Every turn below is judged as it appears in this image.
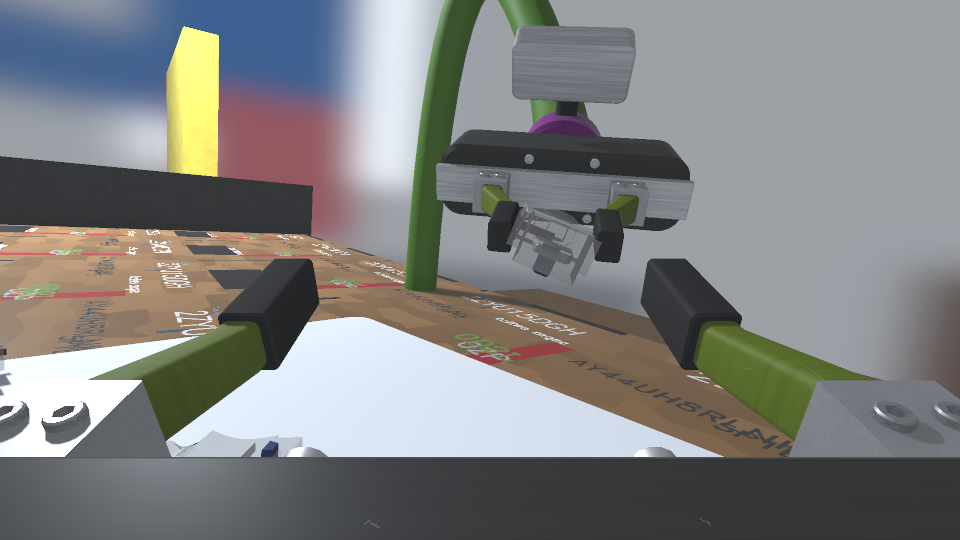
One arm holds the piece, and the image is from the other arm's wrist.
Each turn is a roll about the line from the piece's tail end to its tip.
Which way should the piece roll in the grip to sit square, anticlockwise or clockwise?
Anticlockwise
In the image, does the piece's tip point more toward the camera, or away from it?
Toward
